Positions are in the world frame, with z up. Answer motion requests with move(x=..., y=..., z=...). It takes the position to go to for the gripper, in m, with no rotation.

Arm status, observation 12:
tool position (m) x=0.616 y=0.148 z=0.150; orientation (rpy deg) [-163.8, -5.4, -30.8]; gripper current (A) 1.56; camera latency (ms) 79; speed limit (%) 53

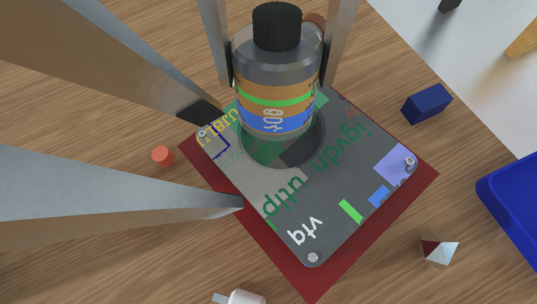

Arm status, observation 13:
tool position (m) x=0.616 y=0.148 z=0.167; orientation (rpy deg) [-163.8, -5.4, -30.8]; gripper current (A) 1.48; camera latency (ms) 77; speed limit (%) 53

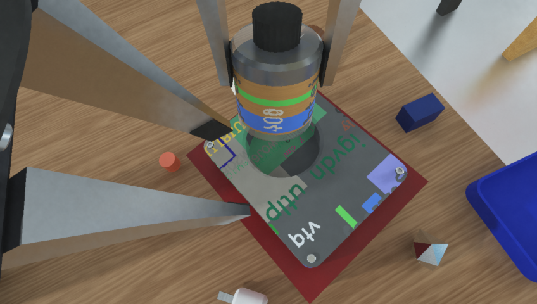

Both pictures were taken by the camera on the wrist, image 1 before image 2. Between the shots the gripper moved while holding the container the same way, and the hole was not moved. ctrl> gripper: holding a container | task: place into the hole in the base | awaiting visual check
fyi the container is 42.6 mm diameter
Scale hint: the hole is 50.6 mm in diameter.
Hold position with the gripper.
move(x=0.616, y=0.148, z=0.167)
